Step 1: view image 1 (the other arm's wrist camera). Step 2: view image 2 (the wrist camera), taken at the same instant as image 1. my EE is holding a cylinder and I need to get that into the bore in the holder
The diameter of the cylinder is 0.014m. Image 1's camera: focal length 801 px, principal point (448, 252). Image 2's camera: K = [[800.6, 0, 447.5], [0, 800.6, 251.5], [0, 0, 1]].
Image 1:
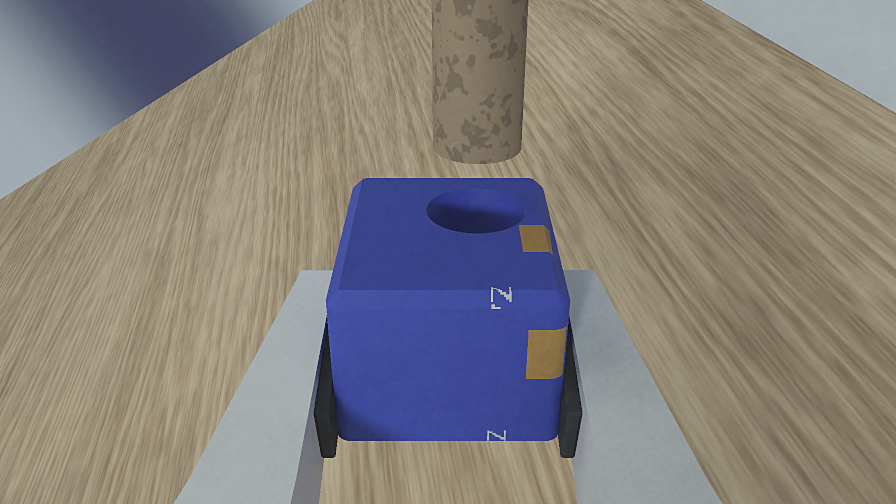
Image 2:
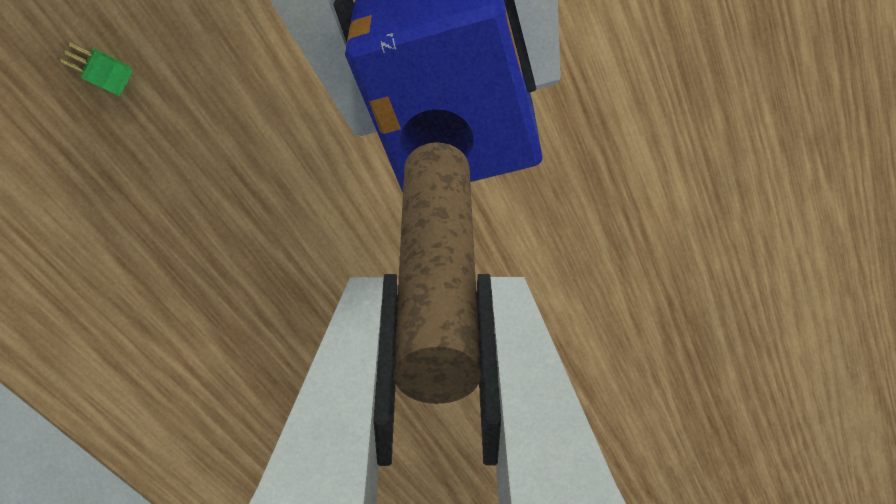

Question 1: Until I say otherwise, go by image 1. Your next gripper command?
It's lined up and straight, so push it straight in.

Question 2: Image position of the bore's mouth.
(475, 209)

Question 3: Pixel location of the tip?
(477, 146)

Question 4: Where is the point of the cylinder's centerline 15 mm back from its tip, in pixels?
(479, 52)

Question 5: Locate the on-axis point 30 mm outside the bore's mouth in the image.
(479, 27)

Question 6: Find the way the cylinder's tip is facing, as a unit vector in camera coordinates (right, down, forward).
[0.00, 0.87, 0.50]

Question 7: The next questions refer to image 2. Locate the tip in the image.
(436, 170)

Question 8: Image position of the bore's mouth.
(436, 141)

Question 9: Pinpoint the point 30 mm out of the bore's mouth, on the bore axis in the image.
(437, 225)

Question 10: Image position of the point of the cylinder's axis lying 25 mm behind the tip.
(437, 245)

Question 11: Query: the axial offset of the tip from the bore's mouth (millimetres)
11.2

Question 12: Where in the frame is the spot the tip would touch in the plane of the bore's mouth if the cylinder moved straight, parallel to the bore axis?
(436, 141)

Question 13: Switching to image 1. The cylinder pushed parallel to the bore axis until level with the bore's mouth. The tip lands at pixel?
(475, 209)

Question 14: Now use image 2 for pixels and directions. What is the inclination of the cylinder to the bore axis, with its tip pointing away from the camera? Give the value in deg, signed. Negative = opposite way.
0
